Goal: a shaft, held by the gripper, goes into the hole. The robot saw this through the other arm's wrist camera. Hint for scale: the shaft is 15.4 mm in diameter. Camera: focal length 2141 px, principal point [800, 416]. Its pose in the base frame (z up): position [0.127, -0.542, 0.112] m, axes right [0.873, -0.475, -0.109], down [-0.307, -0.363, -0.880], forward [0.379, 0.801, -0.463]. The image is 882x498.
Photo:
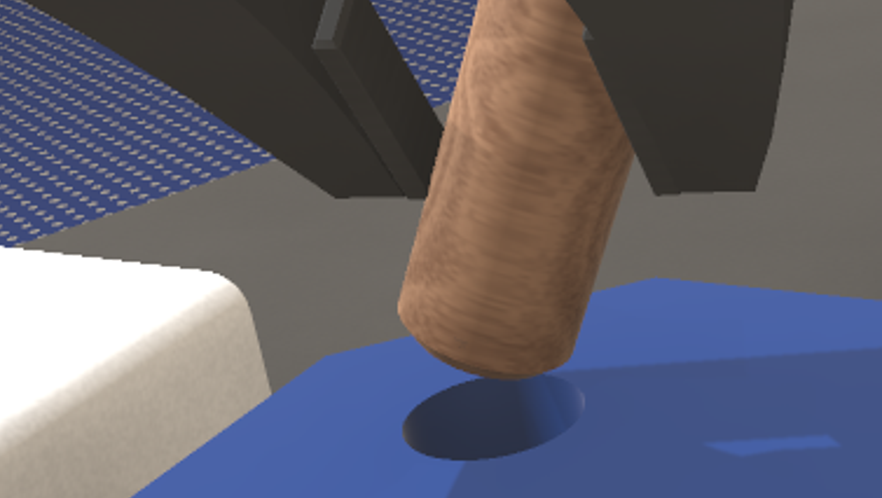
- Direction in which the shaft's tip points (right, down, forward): [-0.31, 0.84, 0.45]
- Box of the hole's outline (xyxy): [402, 373, 584, 460]
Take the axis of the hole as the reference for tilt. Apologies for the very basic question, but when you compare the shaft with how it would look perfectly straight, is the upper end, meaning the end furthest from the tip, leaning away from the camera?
No
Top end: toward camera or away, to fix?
away
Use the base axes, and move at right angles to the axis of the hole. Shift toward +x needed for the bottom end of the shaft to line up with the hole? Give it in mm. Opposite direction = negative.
-0.3
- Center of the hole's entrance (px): [493, 415]
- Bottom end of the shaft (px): [481, 342]
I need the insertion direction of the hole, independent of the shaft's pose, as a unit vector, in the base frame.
[0.00, 0.00, -1.00]
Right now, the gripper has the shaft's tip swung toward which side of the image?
Left
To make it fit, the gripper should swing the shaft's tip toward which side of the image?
Right
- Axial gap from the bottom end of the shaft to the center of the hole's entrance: 7.0 mm
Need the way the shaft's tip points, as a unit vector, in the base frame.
[-0.36, 0.20, -0.91]
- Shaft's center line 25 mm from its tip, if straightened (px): [426, 64]
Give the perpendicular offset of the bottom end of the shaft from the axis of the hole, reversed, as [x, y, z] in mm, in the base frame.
[-0.3, -0.1, 0.0]
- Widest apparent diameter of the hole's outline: 185 px
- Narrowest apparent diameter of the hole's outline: 81 px
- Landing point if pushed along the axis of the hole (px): [496, 413]
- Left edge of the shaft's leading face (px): [412, 330]
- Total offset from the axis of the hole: 0.3 mm
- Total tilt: 24 degrees
